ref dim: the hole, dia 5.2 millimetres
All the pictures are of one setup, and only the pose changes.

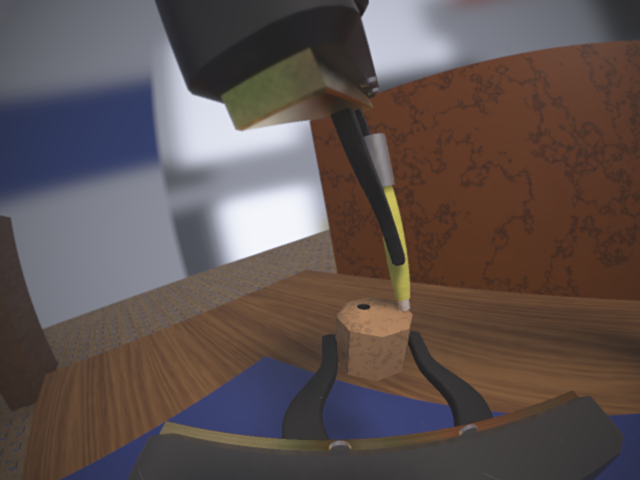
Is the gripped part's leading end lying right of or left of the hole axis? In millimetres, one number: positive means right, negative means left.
16.9

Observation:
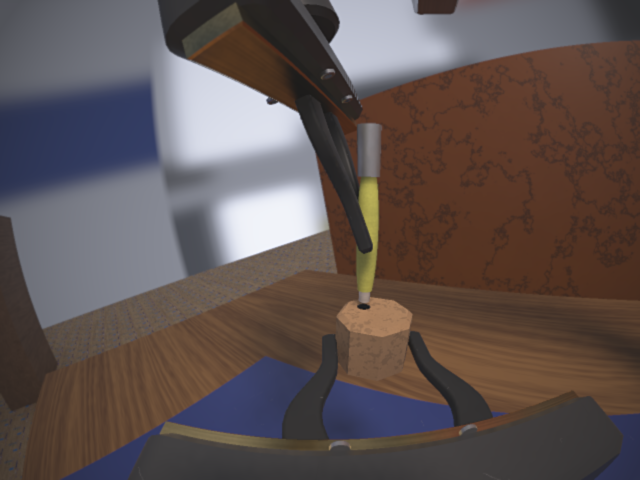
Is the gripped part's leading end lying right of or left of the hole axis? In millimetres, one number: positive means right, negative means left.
0.0

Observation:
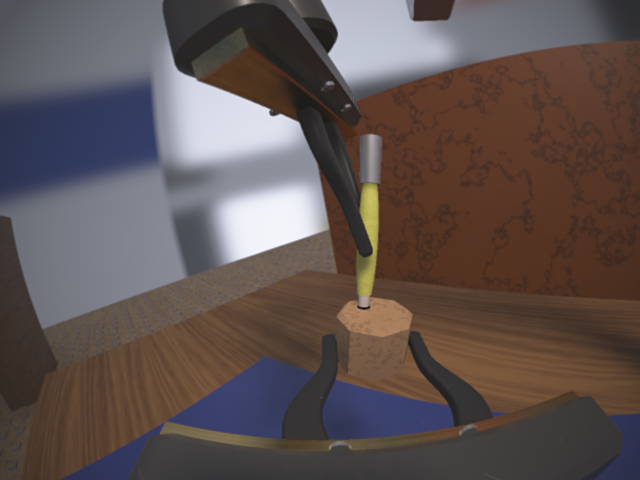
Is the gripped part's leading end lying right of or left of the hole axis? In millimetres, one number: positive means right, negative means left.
-0.2

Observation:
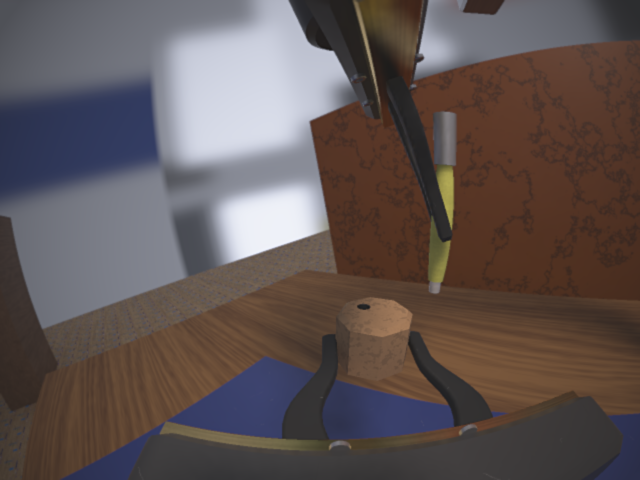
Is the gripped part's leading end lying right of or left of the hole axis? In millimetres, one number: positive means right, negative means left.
28.3
